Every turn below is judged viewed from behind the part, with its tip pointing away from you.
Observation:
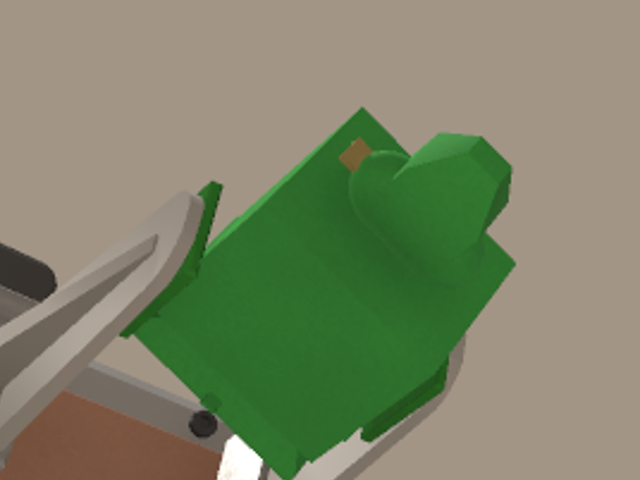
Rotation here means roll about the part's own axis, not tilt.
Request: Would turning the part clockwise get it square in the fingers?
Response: yes
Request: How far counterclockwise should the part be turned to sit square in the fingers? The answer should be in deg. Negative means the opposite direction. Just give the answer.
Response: -24.2
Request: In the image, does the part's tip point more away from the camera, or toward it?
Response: toward
